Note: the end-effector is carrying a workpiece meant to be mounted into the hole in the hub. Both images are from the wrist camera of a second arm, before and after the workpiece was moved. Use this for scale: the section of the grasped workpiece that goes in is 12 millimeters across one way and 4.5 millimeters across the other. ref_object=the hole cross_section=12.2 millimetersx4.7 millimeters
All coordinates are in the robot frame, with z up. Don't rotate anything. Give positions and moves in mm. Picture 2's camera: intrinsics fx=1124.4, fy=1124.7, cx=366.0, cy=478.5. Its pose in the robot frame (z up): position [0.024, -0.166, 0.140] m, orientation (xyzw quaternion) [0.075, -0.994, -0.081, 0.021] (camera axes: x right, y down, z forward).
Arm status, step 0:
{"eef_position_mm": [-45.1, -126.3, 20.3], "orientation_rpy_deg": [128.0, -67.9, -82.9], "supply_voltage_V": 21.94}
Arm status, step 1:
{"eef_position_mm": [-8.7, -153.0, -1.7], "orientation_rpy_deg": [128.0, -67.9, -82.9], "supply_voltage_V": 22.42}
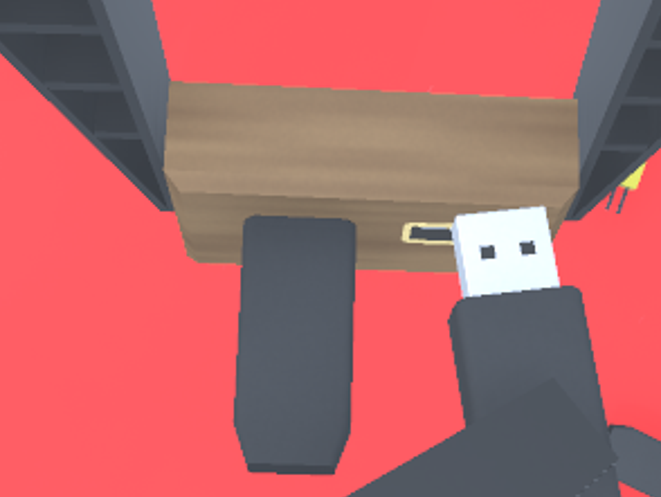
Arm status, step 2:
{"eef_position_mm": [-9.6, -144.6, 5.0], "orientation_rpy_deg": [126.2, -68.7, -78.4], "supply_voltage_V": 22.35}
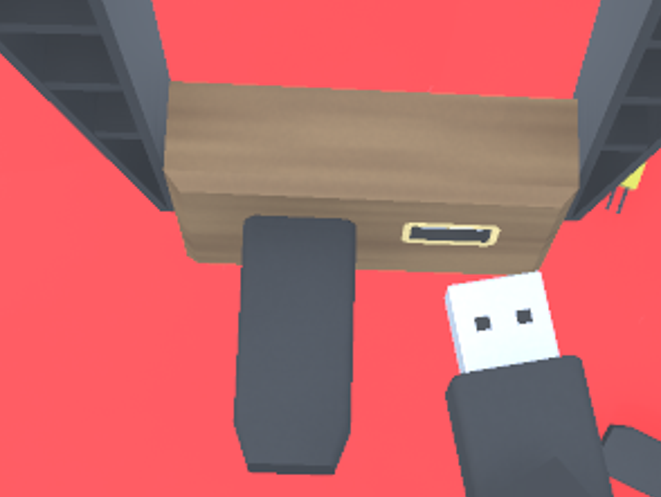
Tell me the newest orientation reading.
[126.2, -68.7, -78.4]
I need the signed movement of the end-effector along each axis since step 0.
[35.5, -18.3, -15.3]
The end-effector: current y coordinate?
-144.6
